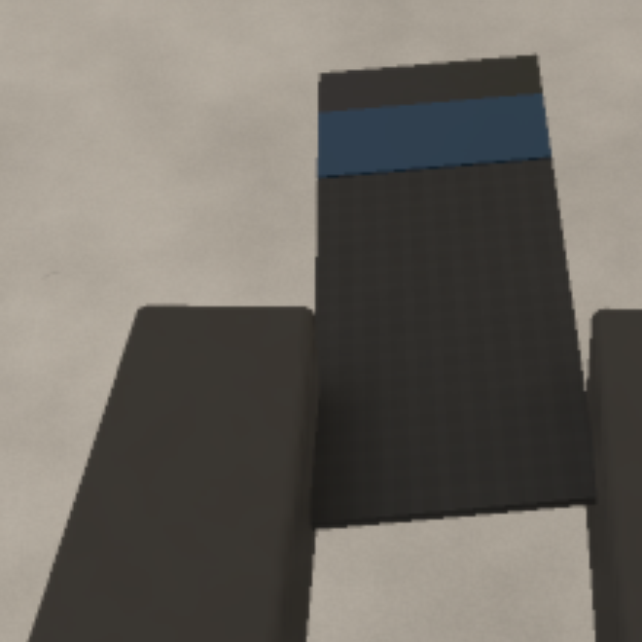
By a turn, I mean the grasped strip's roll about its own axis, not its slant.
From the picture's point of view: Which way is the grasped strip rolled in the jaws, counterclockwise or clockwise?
Counterclockwise
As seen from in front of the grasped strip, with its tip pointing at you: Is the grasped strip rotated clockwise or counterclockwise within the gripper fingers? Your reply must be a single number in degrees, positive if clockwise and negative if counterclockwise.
+5
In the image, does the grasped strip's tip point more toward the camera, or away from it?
Away
